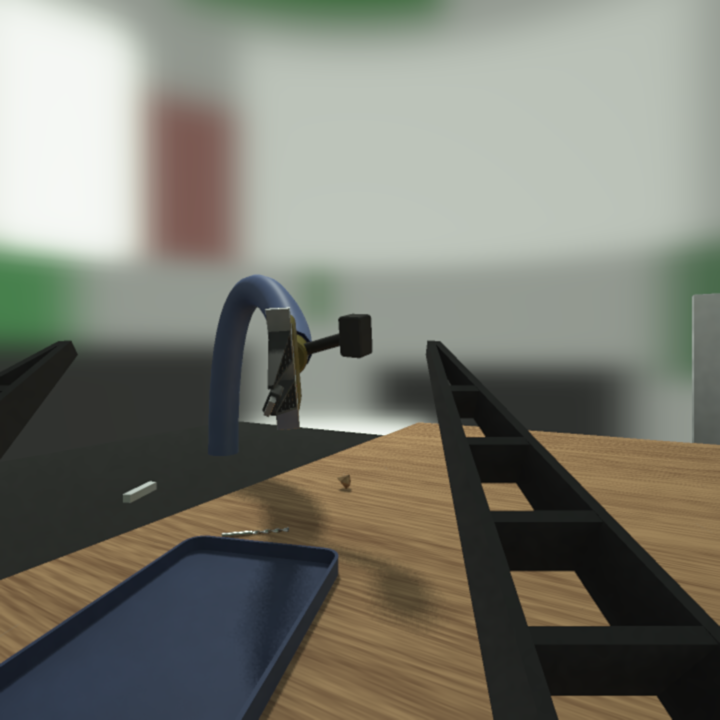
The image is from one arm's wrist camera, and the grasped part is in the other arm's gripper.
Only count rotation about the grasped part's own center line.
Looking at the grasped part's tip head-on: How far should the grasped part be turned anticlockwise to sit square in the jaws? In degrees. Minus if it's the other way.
27
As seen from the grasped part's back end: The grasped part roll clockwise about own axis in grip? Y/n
no
